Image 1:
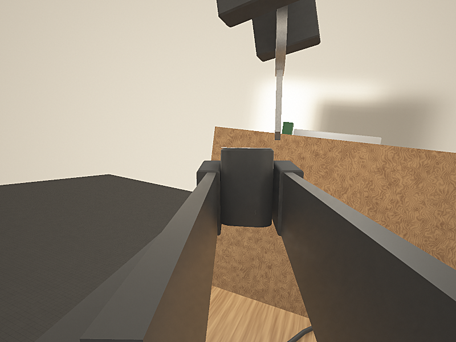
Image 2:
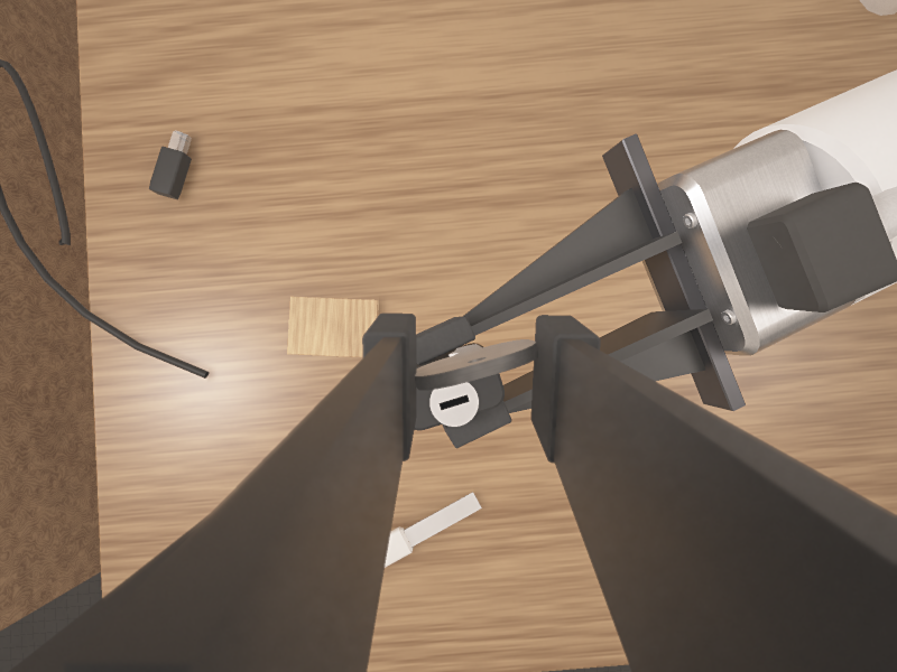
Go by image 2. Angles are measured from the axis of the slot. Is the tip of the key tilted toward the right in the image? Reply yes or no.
no
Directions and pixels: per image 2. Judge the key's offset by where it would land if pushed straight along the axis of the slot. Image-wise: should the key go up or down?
Down
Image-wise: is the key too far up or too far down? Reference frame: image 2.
Too far up
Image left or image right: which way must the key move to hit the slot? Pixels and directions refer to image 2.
Image left
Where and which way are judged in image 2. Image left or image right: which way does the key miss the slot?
Image right
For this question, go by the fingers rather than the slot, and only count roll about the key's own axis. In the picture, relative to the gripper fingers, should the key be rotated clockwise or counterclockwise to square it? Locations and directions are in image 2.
It should be rotated clockwise.
